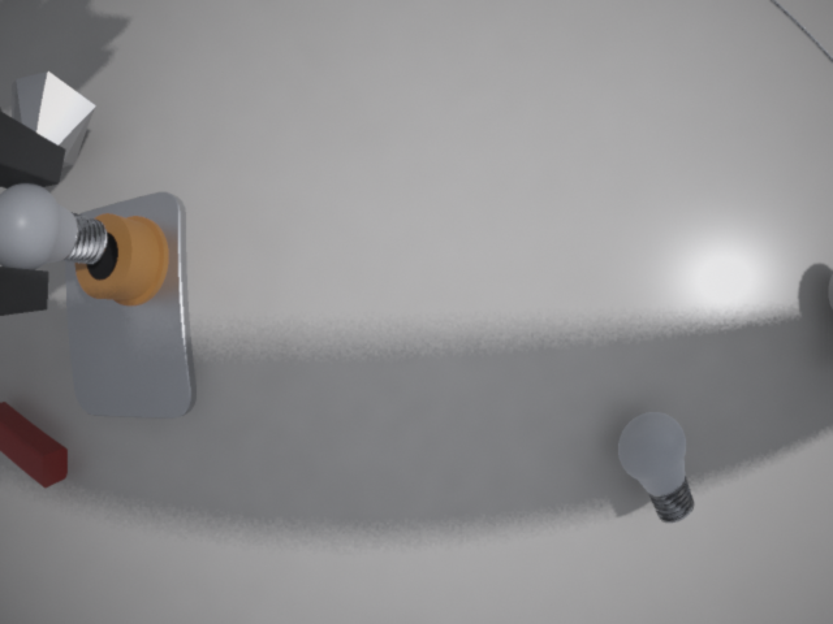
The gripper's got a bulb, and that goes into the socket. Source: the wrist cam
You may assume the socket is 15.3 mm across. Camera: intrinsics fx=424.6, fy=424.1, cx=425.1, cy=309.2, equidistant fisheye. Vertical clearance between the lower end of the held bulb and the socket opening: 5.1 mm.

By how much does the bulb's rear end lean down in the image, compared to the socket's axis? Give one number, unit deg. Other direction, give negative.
0
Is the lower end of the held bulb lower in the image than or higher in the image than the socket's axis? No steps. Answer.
higher
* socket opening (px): (101, 255)
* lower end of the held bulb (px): (93, 241)
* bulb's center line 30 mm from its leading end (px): (19, 227)
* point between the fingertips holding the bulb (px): (31, 229)
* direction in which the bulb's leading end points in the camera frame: [0.00, 0.00, 1.00]
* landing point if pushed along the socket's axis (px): (103, 243)
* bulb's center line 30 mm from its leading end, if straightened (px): (19, 227)
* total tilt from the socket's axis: 0 degrees
